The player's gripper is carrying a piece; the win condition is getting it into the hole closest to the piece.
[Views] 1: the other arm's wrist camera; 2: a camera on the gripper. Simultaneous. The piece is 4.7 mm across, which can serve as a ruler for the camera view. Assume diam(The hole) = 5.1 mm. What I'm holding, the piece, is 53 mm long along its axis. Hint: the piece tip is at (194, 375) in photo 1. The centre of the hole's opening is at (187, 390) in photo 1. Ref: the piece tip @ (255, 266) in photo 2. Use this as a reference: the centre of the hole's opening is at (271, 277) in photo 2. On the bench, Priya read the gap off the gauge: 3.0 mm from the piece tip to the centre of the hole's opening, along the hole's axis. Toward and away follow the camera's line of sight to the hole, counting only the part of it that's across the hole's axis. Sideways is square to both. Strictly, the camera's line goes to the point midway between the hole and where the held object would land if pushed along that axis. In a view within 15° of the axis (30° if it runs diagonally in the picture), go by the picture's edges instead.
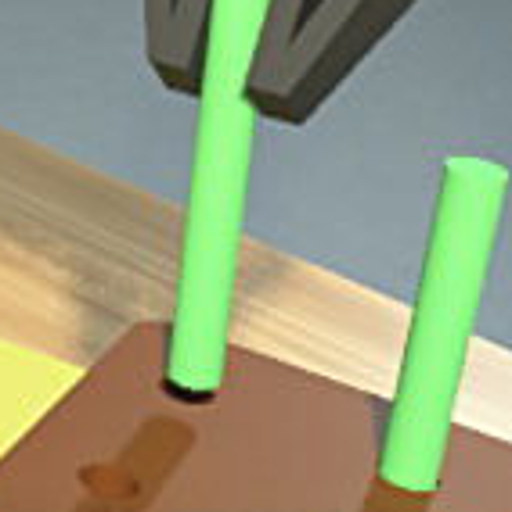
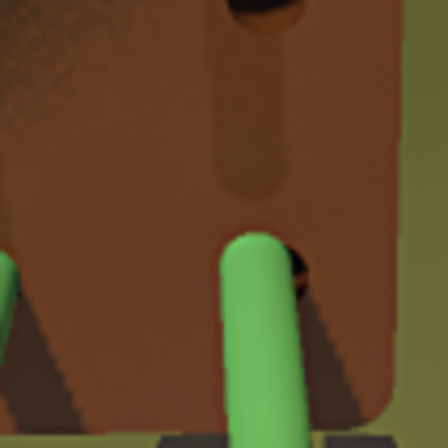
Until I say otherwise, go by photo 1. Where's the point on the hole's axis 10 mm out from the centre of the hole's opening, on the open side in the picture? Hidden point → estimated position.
(204, 294)

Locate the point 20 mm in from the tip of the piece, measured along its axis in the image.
(219, 174)

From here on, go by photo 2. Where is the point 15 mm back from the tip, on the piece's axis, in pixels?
(264, 373)

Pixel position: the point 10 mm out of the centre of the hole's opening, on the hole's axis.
(271, 348)

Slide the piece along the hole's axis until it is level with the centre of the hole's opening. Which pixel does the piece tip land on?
(256, 246)

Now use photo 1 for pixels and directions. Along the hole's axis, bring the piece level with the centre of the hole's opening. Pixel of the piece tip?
(189, 404)

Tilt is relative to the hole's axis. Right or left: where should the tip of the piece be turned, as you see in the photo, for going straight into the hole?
left

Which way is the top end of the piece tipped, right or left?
It's tipped left.

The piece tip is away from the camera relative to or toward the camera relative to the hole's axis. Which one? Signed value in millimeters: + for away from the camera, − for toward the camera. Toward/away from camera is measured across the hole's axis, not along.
-3
